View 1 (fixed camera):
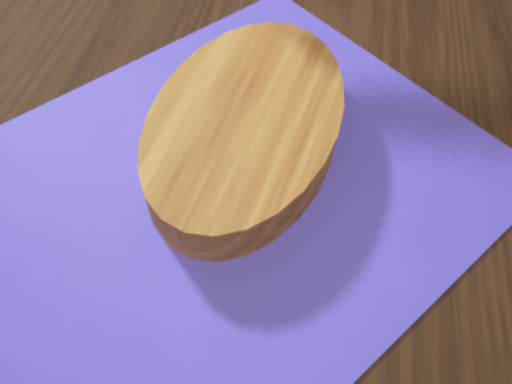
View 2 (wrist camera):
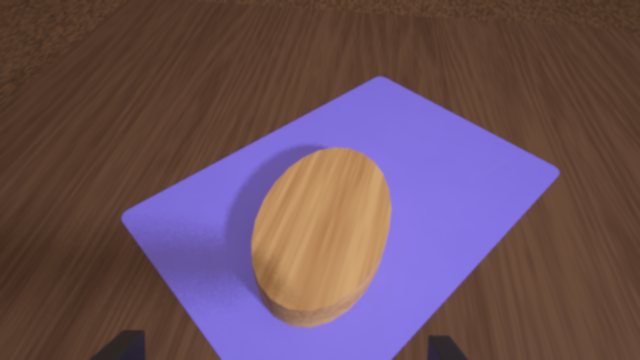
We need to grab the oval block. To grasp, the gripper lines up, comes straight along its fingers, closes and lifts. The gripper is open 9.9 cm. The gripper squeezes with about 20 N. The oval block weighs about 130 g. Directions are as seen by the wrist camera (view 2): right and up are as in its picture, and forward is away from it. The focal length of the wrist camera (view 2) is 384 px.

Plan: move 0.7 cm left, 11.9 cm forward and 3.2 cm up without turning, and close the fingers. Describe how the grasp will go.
A finger hits the oval block on the way in.

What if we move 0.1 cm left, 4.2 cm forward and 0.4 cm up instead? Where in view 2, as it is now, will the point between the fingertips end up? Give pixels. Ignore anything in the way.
[292, 308]

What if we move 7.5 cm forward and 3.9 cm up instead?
[298, 224]
